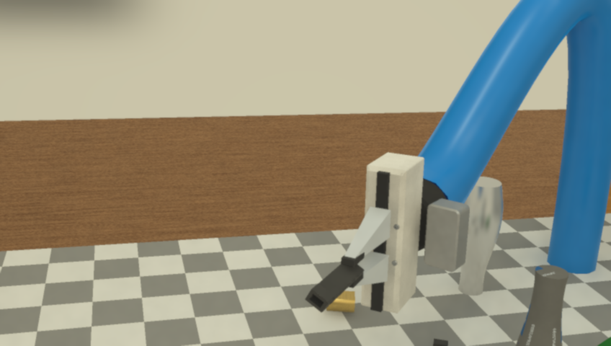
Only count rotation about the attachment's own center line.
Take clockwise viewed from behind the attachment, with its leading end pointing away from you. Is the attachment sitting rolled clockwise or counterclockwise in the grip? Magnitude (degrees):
Counterclockwise, 28°
